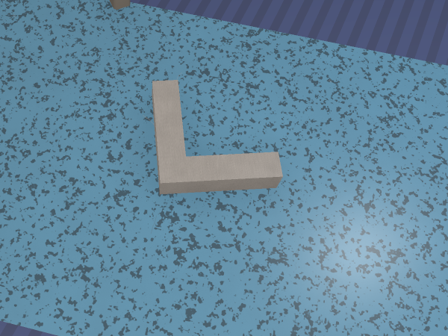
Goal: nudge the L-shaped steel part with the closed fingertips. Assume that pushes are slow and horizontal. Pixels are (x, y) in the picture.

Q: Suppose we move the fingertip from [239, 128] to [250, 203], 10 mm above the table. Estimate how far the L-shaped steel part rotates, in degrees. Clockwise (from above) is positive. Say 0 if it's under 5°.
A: 37
